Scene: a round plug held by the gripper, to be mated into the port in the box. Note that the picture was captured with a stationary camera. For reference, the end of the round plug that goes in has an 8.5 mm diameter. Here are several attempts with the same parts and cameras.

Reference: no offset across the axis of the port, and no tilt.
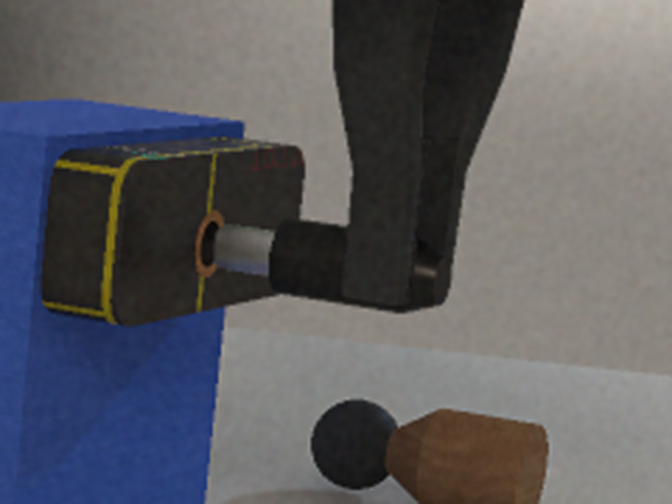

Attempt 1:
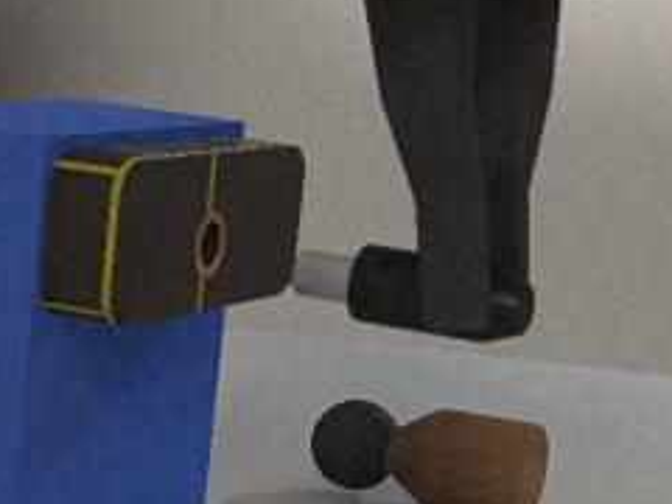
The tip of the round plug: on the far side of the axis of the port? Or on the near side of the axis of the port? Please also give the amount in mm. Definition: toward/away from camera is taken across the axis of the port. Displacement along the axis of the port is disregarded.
Near side, 0.9 mm
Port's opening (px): [210, 244]
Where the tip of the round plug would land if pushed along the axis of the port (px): [206, 256]

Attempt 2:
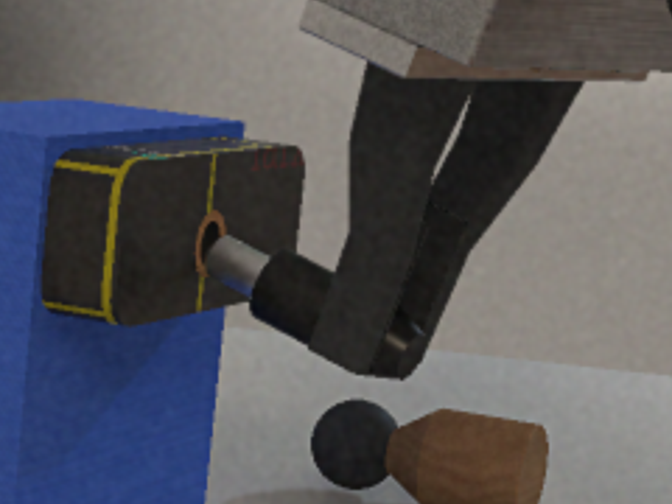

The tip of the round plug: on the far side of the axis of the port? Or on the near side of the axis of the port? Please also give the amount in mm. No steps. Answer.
Near side, 0.2 mm
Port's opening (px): [210, 244]
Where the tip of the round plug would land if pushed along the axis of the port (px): [208, 252]

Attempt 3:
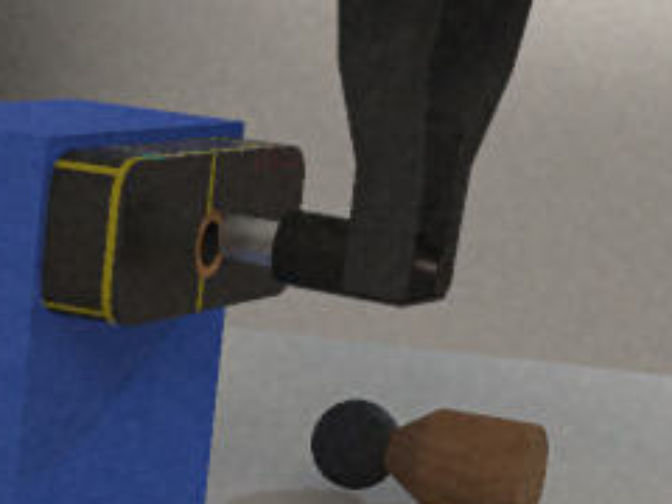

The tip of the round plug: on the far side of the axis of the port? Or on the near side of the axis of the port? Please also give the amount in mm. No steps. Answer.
Far side, 3.0 mm
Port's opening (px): [210, 244]
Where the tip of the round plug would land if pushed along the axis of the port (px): [218, 234]

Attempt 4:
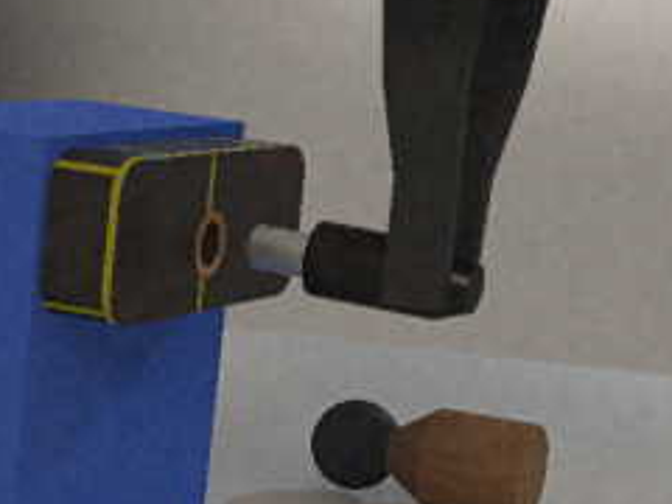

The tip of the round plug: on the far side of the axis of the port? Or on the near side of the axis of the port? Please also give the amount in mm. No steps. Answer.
Far side, 6.8 mm
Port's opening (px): [210, 244]
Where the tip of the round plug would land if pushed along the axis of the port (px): [225, 241]
